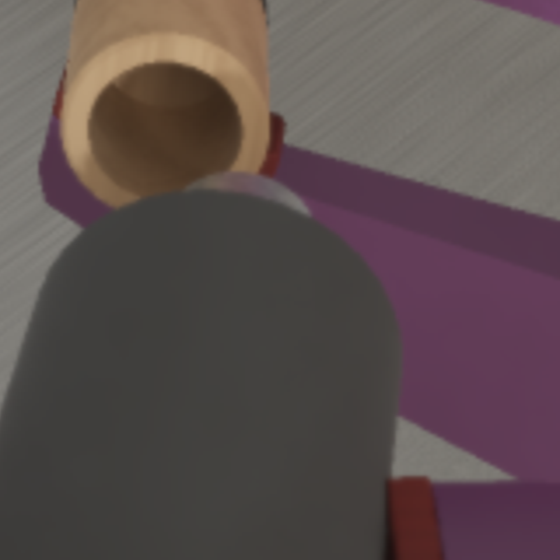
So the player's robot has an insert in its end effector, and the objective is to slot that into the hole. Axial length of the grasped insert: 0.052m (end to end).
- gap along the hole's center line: 11.1 mm
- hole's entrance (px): (165, 132)
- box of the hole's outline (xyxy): [87, 61, 242, 200]

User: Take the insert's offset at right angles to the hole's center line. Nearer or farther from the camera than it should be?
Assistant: farther

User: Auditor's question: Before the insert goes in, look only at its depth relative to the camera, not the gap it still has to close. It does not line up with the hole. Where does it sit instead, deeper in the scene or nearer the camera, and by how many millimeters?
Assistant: Deeper in the scene, 1.3 mm
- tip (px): (240, 239)
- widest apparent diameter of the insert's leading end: 151 px
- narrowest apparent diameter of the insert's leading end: 130 px
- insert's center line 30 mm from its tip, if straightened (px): (241, 536)
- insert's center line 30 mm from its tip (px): (178, 532)
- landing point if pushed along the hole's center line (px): (239, 151)

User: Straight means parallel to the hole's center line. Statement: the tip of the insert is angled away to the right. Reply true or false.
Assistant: true
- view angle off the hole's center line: 29 deg
